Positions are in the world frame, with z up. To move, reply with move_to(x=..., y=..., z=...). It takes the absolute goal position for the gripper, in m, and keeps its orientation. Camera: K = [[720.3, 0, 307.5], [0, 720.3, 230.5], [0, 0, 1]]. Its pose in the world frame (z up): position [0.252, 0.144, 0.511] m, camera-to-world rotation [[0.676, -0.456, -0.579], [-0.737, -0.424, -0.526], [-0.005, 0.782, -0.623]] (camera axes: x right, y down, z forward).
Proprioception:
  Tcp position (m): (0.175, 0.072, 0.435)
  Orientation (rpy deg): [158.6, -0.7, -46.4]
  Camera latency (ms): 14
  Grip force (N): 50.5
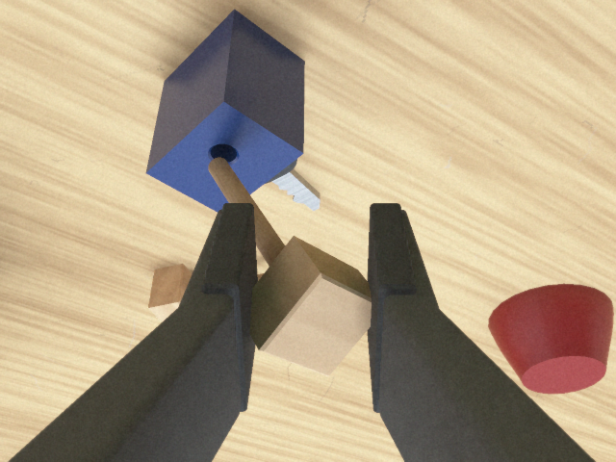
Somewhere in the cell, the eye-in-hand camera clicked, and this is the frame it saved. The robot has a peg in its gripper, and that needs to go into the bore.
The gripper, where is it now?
(0.175, 0.072, 0.435)
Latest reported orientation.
[158.6, -0.7, -46.4]
